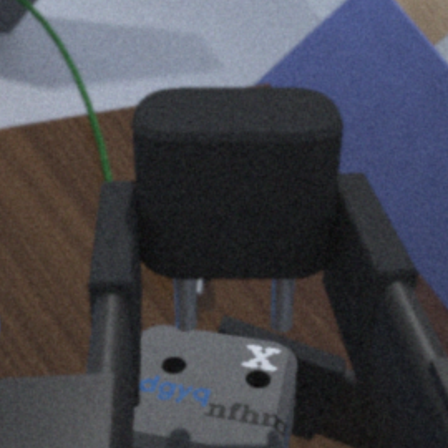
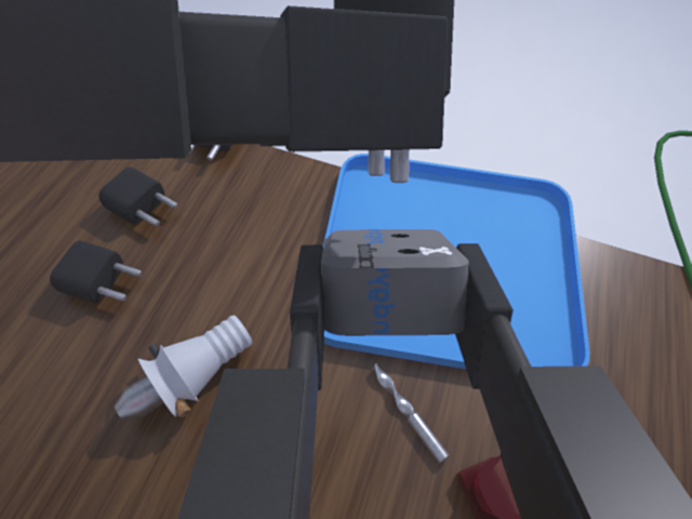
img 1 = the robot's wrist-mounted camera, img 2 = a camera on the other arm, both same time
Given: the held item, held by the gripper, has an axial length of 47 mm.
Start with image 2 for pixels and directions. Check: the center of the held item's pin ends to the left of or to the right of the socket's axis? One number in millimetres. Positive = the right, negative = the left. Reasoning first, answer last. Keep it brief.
Leading end at (386, 178), socket at (404, 243)
Gap along the axis ≈ 17.9 mm
Pushed straight in, it lands at (385, 247)
Its miss has a component of 17.9 px to the left
Scale that way ≈ 3.75 px/mm
Offset = 17.9 / 3.75 = 4.8 mm
Answer: -4.8

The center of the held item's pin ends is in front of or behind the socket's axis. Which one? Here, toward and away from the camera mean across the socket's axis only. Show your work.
Image 2: leading end at (386, 178), socket at (404, 243)
Image 1: leading end at (233, 326), socket at (215, 372)
Let g be the gap along the axis, d the offset away from image 2's camera, and s the offset to the right in image 2
s ≈ -4.8 mm
In image 2 it looks 16.2 mm out along the axis: 0.97 g + 0.22 d = 16.2
In image 1 it looks 3.6 mm across the axis (right is positive): -0.95 d + 0.32 s = 3.6
Solving: g = 17.9 mm, d = -5.4 mm
Answer: in front

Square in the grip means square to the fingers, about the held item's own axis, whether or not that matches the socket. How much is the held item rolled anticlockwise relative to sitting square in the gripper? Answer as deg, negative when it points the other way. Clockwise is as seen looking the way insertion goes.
-4

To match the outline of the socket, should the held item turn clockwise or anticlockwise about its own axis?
clockwise
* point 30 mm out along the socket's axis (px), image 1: (215, 258)
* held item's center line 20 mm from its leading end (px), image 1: (234, 242)
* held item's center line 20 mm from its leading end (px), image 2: (388, 95)
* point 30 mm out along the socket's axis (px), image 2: (406, 129)
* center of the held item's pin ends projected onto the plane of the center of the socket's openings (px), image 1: (232, 392)

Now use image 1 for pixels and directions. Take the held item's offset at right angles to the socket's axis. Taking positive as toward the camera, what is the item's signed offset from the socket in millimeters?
+6.2 mm

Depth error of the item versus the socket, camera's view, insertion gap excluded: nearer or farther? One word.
nearer
